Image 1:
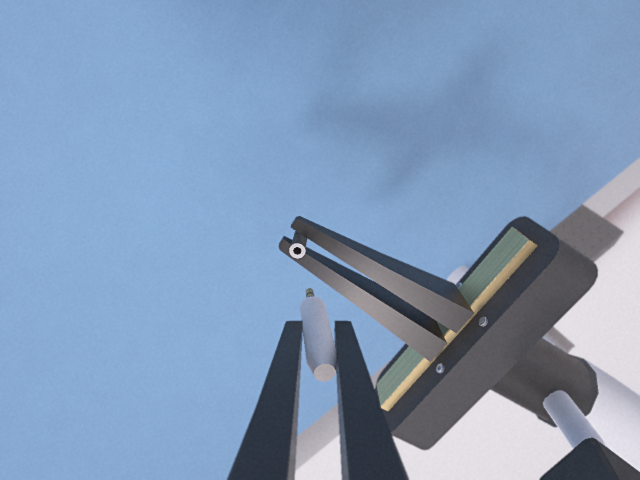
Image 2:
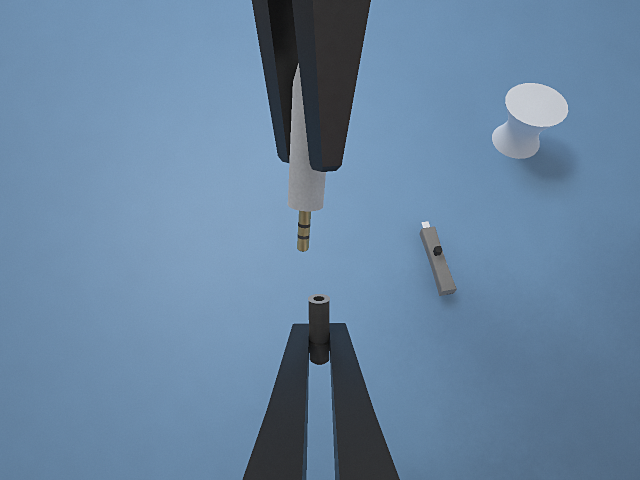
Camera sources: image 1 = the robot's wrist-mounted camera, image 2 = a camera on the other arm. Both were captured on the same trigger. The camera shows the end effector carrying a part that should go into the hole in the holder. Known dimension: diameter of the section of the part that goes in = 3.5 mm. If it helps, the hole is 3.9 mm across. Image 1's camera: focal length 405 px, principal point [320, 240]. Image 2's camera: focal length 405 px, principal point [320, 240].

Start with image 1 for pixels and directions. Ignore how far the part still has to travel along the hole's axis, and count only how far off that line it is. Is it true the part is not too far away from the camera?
No
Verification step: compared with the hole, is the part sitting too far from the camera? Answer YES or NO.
YES
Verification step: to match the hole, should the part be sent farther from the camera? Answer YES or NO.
NO
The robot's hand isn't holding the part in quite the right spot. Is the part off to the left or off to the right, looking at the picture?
It's off to the right.
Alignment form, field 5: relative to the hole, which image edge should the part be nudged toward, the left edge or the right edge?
Left edge
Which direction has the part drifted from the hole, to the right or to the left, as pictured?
It has drifted to the right.
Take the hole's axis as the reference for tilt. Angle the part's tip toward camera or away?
toward
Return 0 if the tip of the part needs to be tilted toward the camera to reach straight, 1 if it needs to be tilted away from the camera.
0
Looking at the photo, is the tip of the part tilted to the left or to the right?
To the left.
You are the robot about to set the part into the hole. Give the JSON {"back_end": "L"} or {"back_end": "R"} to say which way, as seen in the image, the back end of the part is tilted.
{"back_end": "R"}
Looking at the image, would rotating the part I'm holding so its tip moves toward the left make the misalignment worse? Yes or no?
Yes
